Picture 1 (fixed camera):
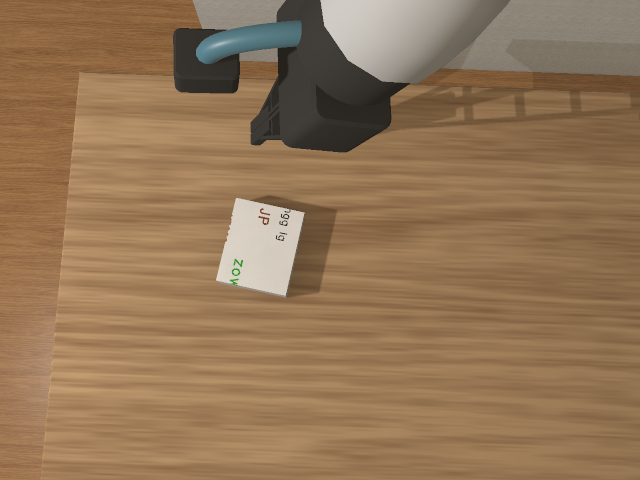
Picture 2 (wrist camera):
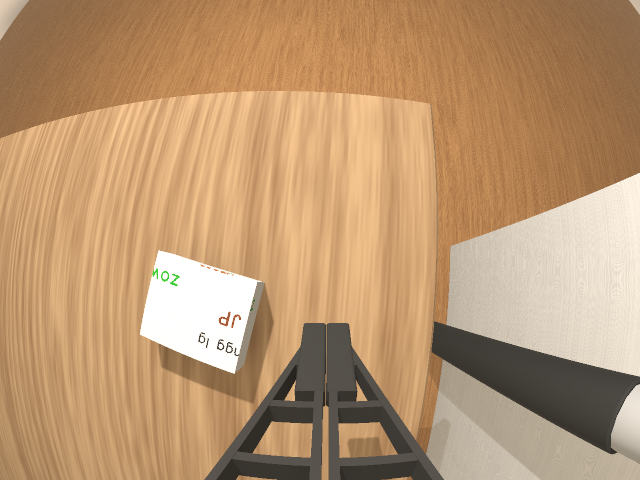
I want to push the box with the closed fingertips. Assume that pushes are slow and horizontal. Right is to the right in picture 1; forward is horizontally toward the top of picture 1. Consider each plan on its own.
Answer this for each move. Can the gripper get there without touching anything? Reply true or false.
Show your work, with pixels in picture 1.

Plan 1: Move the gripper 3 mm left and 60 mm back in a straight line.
Path of the gripper's tip: [255, 133] to [249, 207]
Height above the table: 67 mm to 67 mm
Nothing is in the way.
Answer: true

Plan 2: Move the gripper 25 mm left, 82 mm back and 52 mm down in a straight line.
Path of the gripper's tip: [255, 133] to [229, 245]
Height above the table: 67 mm to 15 mm
After 85 mm, a finger hits the box at [237, 231].
Answer: false

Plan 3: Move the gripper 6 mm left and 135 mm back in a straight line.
Path of the gripper's tip: [255, 133] to [244, 304]
Height above the table: 67 mm to 67 mm
Nothing is in the way.
Answer: true
